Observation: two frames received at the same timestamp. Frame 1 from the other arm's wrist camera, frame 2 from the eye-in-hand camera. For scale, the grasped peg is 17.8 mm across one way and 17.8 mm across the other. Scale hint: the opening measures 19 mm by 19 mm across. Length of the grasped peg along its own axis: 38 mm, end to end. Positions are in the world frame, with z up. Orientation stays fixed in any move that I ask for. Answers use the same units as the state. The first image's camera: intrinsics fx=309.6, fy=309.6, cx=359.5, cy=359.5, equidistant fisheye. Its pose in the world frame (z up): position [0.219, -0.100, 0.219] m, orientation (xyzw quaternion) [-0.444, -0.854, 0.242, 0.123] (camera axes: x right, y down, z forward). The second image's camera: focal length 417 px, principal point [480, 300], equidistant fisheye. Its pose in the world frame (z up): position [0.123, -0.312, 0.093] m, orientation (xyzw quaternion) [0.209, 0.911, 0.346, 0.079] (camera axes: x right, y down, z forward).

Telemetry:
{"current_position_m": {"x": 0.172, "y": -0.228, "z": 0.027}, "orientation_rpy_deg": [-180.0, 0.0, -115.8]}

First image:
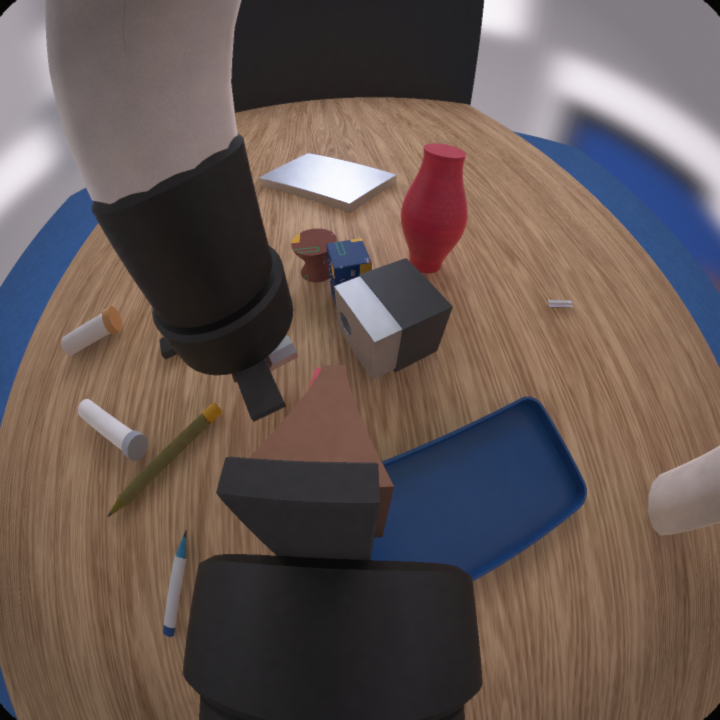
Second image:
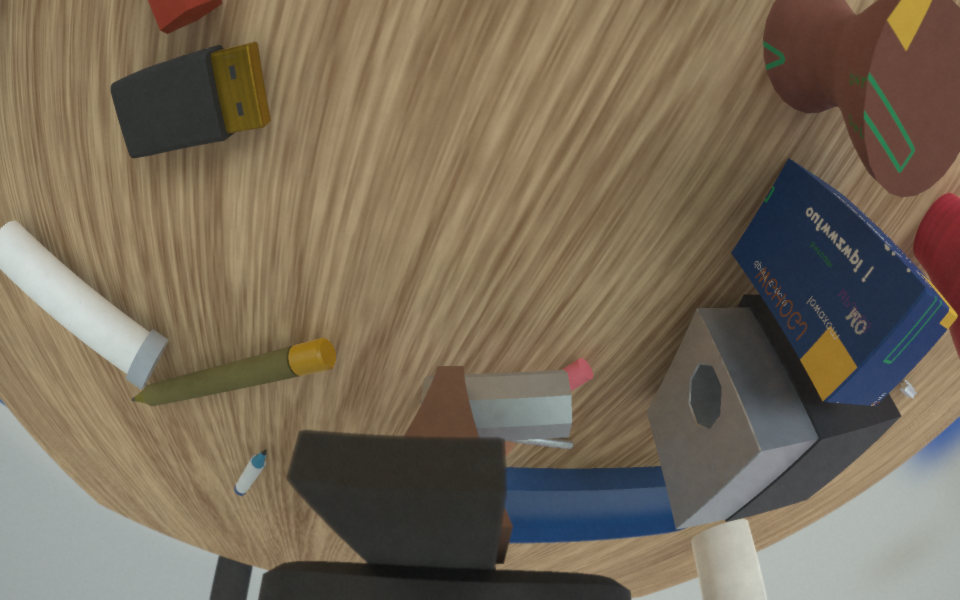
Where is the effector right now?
{"x": 0.172, "y": -0.228, "z": 0.027}
